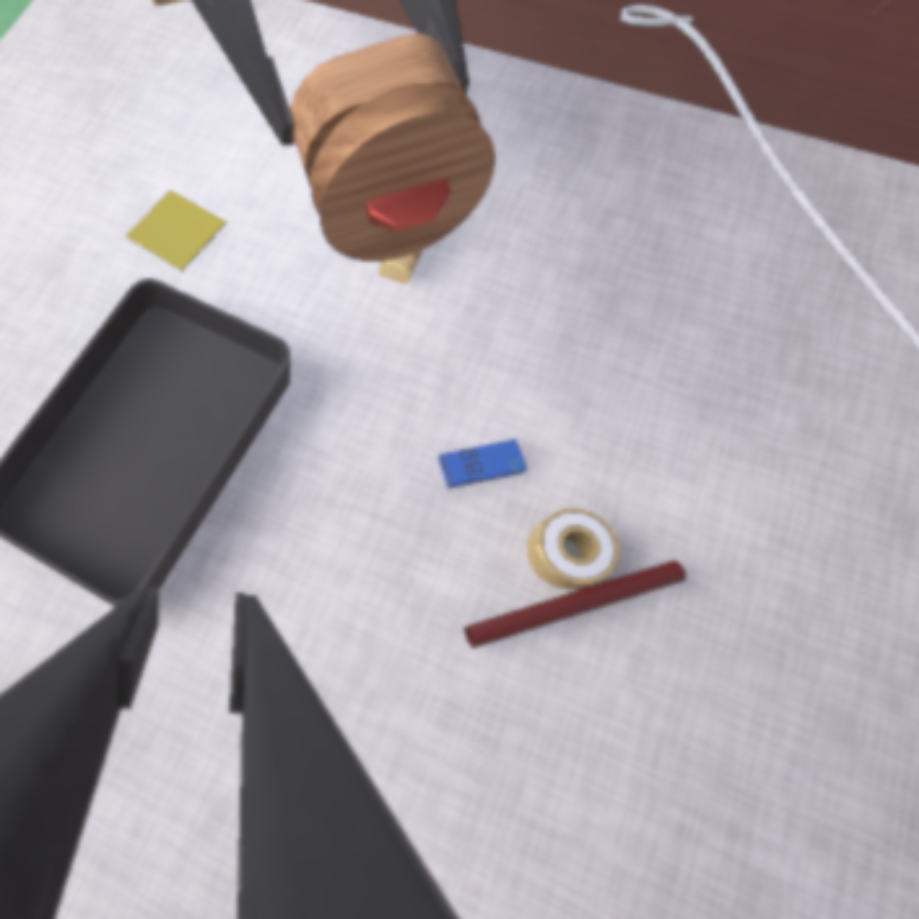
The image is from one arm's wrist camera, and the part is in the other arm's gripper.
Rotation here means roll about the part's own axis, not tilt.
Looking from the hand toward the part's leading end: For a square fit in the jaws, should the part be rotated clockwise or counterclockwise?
Counterclockwise
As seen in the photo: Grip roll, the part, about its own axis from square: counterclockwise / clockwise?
Counterclockwise
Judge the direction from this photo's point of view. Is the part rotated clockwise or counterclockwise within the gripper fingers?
Counterclockwise
